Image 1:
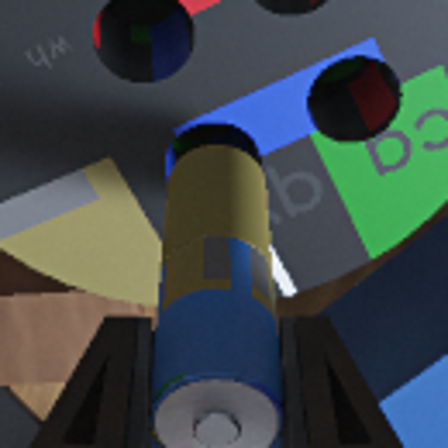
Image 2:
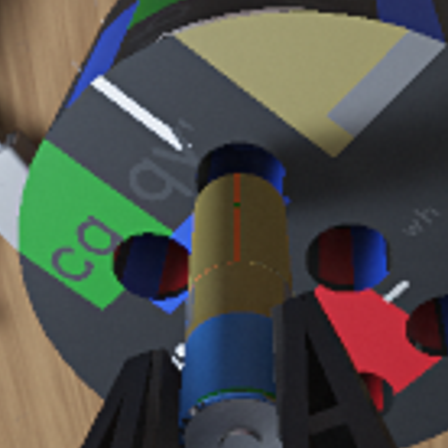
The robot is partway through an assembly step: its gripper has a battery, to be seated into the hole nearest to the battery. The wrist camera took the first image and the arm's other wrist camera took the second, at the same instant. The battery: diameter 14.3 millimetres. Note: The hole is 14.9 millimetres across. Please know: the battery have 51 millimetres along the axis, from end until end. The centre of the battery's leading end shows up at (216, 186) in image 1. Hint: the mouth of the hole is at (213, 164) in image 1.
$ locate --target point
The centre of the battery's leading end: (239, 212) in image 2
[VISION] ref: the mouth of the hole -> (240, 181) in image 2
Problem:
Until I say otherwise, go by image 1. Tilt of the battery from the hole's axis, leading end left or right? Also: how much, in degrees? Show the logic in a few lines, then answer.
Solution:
Leading end at (216, 186)
50 mm back along its center line: (216, 424)
If it were straight, that would be at (255, 421)
The difference has a component of 38.5 px left
At about 9.57 px/mm, that's 38.5 / 9.57 = 4.0 mm
Its rear end leans asin(4.0 / 50) = 5° that way, so its leading end points right
Answer: 5° right
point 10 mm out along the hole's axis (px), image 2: (236, 216)
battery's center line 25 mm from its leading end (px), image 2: (240, 309)
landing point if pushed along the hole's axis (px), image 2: (243, 185)
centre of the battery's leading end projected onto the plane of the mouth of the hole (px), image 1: (212, 160)
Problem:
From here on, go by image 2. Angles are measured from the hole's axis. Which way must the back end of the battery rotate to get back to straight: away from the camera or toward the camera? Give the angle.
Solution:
Away from the camera, 3°
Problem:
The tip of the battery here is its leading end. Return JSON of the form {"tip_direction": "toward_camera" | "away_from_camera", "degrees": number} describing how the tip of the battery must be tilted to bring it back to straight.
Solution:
{"tip_direction": "toward_camera", "degrees": 3}
